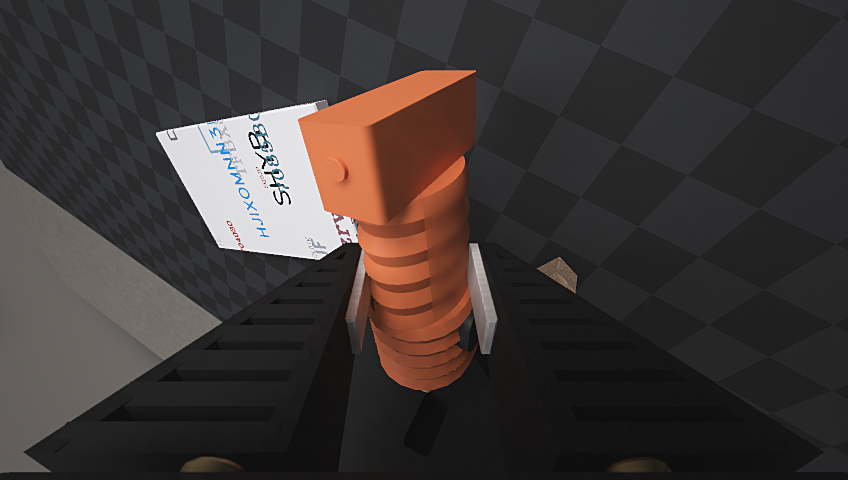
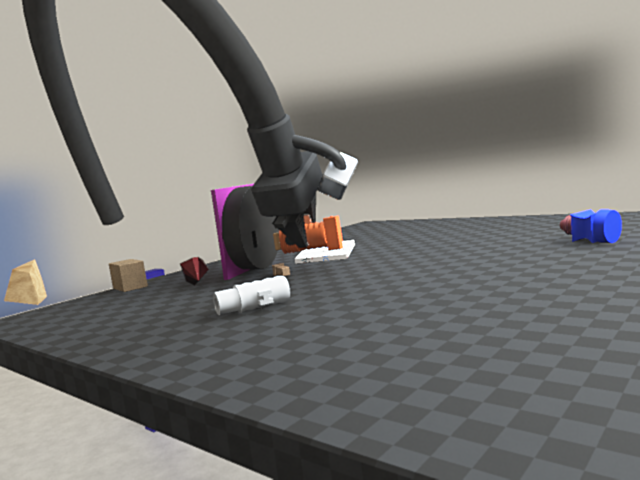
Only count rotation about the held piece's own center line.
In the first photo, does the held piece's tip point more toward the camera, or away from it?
away
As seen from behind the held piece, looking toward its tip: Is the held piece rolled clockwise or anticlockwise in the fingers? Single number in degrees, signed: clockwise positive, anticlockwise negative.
+30
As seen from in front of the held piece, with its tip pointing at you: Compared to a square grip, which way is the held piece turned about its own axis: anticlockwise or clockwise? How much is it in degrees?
anticlockwise, 30°
